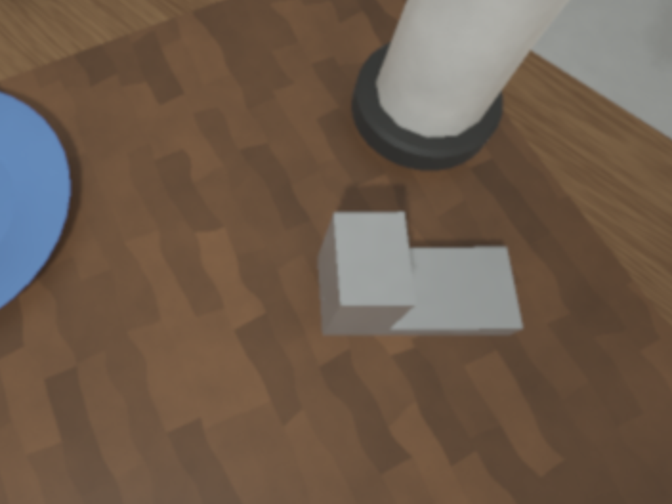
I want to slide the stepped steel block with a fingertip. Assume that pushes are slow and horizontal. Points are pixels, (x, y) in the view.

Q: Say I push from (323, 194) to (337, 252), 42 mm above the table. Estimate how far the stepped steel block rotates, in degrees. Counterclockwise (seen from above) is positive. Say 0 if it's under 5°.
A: 18
